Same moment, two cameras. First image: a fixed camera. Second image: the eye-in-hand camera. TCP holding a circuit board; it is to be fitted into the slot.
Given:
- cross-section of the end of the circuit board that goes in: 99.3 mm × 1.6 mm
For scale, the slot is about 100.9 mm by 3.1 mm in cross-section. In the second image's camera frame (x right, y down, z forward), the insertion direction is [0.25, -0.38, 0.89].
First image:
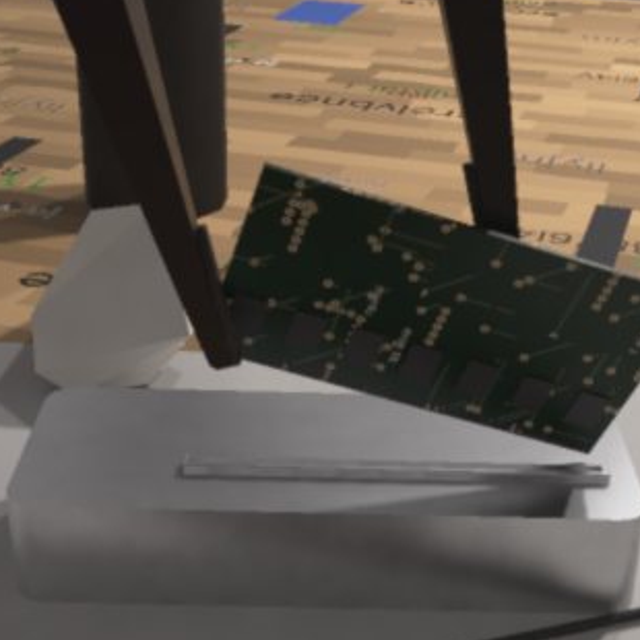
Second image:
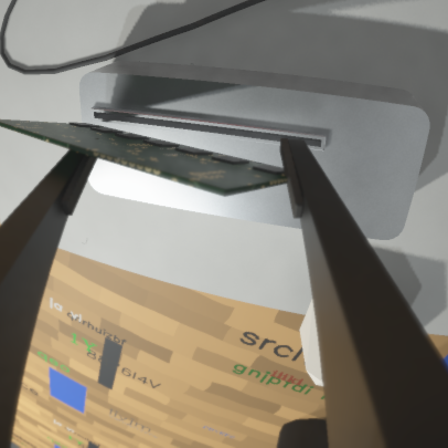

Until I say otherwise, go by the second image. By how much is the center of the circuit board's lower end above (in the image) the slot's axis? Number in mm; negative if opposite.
-2.3

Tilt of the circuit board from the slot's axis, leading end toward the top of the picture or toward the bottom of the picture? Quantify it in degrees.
20.1° down

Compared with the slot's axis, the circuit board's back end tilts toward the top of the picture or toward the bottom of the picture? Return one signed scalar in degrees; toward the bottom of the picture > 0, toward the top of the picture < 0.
-20.1

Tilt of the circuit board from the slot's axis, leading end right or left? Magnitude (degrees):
16.1° right

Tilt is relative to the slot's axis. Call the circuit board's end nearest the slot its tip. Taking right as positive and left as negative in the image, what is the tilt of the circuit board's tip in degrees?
16.1°

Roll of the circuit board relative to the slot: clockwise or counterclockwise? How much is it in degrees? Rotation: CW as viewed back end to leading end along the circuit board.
0.0°
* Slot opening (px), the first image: (397, 463)
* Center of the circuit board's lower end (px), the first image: (399, 401)
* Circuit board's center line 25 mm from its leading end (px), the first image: (437, 331)
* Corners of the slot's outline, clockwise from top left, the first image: (196, 455), (596, 465), (598, 471), (195, 462)
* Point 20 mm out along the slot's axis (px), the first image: (400, 390)
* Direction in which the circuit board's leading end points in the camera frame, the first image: [-0.31, 0.62, 0.72]
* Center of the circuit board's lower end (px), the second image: (185, 147)
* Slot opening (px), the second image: (198, 127)
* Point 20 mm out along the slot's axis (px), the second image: (181, 145)
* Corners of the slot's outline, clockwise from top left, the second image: (95, 111), (318, 139), (317, 146), (96, 118)
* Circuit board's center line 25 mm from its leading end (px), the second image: (141, 146)
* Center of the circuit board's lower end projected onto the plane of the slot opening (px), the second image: (198, 132)
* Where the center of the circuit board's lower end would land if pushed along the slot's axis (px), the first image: (396, 459)
